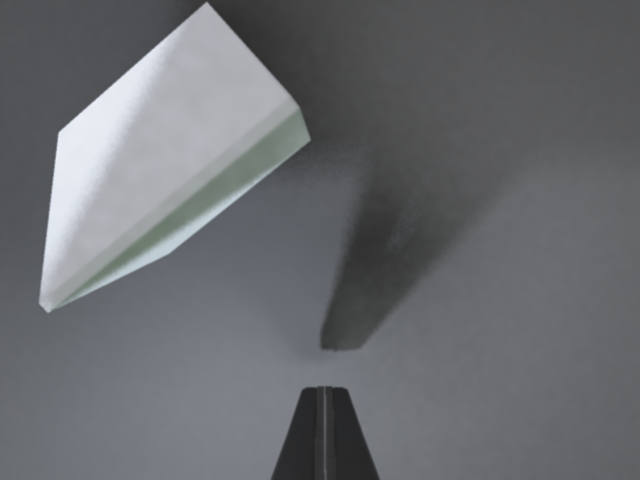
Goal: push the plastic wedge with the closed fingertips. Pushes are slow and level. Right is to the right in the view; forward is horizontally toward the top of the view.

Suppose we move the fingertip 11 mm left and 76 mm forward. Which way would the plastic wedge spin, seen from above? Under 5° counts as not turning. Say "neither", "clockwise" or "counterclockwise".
counterclockwise

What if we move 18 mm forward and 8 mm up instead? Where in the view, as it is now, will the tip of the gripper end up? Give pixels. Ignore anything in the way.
(325, 342)

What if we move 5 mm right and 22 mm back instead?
(344, 471)
